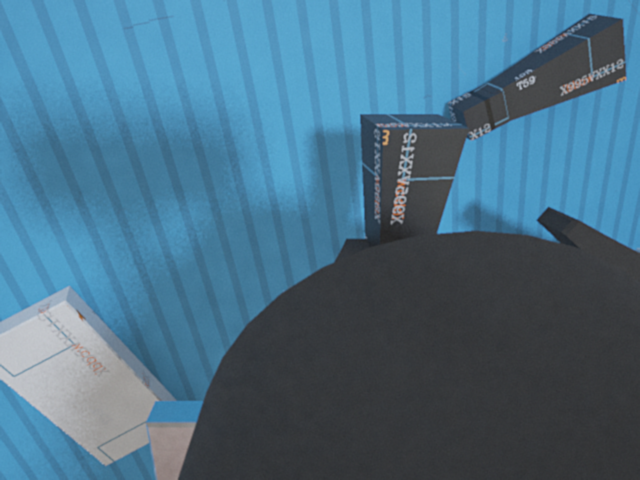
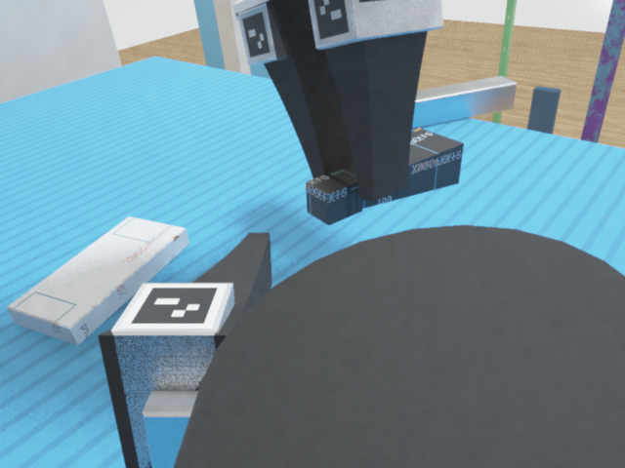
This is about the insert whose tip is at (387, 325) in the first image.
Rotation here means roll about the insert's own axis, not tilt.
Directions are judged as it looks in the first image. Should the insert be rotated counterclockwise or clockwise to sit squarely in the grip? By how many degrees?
16.0° clockwise
